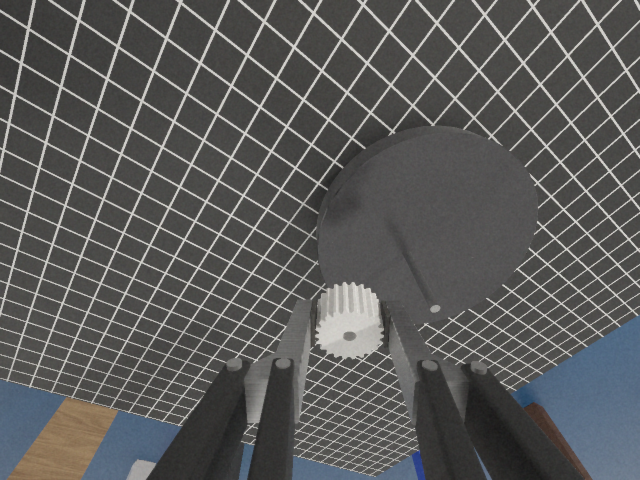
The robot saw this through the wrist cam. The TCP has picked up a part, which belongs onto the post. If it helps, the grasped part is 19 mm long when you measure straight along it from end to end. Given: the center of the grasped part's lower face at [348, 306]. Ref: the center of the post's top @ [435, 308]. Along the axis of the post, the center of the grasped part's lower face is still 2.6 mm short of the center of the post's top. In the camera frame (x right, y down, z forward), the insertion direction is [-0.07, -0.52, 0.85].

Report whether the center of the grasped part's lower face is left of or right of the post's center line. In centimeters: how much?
4.25 cm left
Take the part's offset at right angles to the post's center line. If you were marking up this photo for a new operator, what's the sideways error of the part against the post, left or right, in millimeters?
Left, 42.5 mm
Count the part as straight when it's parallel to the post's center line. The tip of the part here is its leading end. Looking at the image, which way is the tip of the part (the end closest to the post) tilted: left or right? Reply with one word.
right
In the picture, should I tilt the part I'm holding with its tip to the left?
Yes
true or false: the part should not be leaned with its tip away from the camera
true
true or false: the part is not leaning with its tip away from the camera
false
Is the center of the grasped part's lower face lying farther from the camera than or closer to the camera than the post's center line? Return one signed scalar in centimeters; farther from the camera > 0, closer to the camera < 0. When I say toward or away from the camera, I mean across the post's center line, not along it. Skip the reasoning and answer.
-2.31
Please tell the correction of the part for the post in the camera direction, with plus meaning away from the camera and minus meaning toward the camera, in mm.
+23.1 mm
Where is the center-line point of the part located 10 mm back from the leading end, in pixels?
[348, 321]
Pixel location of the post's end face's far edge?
[436, 312]
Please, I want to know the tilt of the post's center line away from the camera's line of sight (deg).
48.8
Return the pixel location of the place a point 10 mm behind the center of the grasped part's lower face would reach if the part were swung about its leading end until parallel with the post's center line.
[350, 321]
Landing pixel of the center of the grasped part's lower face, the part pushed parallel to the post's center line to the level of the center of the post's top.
[347, 303]
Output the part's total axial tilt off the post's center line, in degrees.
4.9
